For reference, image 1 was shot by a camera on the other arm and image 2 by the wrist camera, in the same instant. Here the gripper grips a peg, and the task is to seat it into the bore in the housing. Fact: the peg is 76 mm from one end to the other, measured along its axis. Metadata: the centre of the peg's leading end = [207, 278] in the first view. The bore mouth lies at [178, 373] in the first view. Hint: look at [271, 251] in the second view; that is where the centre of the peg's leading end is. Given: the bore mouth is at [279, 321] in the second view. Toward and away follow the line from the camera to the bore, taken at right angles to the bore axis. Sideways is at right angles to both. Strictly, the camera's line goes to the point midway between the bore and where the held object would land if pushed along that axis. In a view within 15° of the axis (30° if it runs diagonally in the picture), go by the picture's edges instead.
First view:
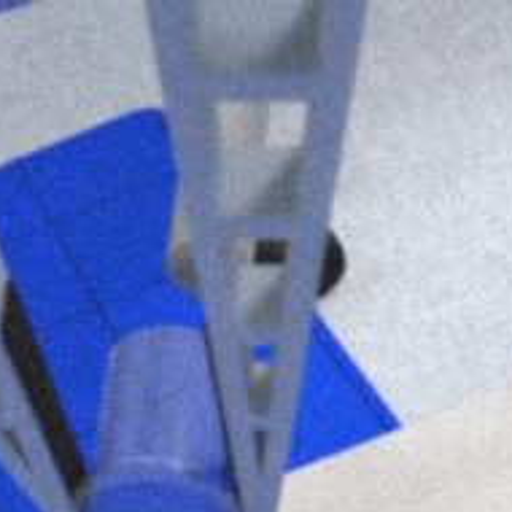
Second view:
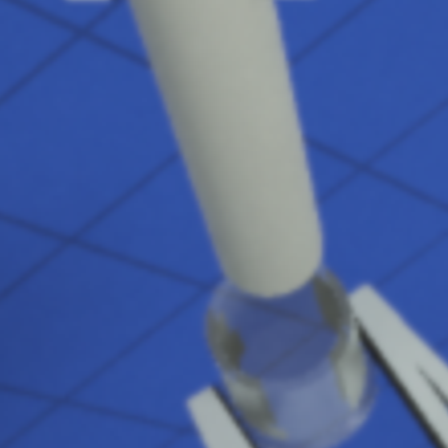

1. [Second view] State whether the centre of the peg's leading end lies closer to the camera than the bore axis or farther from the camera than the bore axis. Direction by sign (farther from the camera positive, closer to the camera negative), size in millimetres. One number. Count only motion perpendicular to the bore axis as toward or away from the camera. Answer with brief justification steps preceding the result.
The second view: leading end at [271, 251], bore at [279, 321]
The first view: leading end at [207, 278], bore at [178, 373]
Let g be the gap along the axis, d the offset away from the second view's camera, and s the offset to the right in the second view
s ≈ 1.9 mm
In the second view it looks 8.0 mm out along the axis: 0.35 g + 0.94 d - 0.01 s = 8.0
In the first view it looks 13.8 mm out along the axis: 0.77 g - 0.57 d + 0.29 s = 13.8
Solving: g = 18.4 mm, d = 1.7 mm
=> +1.7

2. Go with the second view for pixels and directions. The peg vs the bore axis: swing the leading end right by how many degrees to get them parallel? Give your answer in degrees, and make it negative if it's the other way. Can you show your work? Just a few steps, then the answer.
Leading end at [271, 251]
50 mm back along its center line: [218, 57]
If it were straight, that would be at [206, 57]
The difference has a component of 10.7 px right
At about 10.78 px/mm, that's 10.7 / 10.78 = 1.0 mm
Its back end leans asin(1.0 / 50) = 1° that way, so its leading end points left
=> +1
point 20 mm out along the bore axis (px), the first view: [191, 265]
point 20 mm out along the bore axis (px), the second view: [258, 264]
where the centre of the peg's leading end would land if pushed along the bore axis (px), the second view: [289, 305]
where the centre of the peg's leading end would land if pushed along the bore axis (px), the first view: [195, 379]

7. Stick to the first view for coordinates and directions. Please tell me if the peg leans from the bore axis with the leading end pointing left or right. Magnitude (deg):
left, 1 degree
